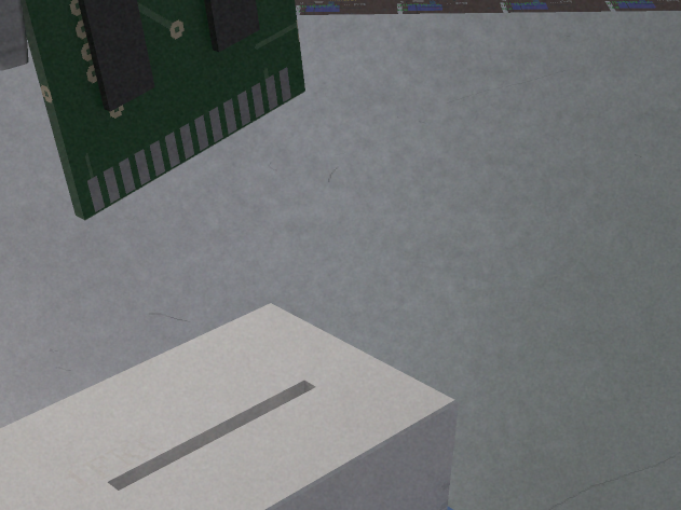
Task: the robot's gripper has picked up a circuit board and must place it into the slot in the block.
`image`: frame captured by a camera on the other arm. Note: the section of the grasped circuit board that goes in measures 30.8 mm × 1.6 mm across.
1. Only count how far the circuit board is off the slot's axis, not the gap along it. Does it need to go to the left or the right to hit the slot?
right

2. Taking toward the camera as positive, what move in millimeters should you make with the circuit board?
2 mm

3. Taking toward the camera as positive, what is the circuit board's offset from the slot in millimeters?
-2 mm

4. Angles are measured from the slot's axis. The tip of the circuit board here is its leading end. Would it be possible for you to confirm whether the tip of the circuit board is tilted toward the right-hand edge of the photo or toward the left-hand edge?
It is tilted toward the right-hand edge.

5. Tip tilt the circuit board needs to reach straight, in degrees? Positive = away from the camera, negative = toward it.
-6°

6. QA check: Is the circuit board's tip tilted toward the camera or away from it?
The tip is tilted 6° away from the camera.
